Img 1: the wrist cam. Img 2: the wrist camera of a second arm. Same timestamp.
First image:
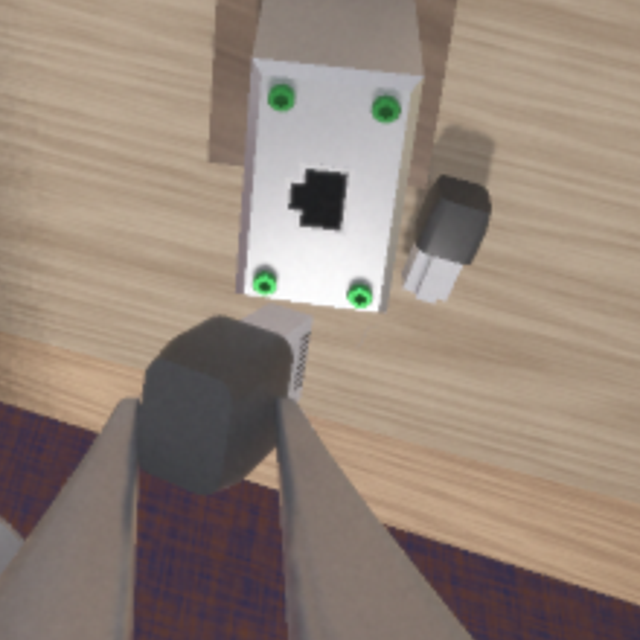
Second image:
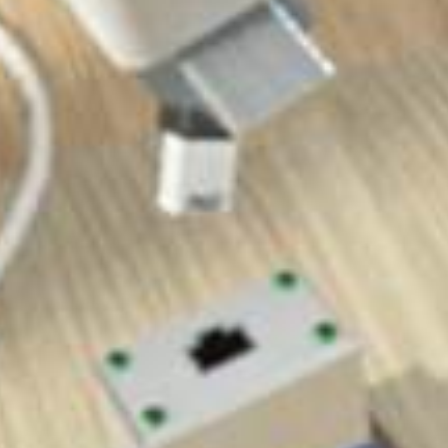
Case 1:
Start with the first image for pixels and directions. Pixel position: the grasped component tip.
(285, 349)
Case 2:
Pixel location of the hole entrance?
(323, 199)
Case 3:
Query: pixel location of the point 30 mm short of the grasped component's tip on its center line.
(189, 420)
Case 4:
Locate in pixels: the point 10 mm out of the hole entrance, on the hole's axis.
(321, 237)
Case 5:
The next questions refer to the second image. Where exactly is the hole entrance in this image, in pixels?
(221, 349)
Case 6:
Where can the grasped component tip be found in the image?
(194, 209)
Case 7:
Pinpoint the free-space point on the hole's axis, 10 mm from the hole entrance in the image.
(215, 318)
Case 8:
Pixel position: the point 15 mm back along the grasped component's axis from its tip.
(202, 133)
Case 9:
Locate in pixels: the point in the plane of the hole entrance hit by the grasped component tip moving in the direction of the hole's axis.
(218, 332)
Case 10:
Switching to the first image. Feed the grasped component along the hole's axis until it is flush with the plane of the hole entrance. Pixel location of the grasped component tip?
(299, 189)
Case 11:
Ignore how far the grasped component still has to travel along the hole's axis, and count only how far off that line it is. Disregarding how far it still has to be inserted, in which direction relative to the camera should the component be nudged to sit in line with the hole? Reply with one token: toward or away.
away
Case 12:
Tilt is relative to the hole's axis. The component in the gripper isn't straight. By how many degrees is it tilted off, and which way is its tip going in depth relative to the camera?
27°, tip away from the camera
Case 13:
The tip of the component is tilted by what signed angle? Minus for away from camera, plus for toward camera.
-27°
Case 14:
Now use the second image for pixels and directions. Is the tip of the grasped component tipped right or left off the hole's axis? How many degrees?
Left, 16 degrees
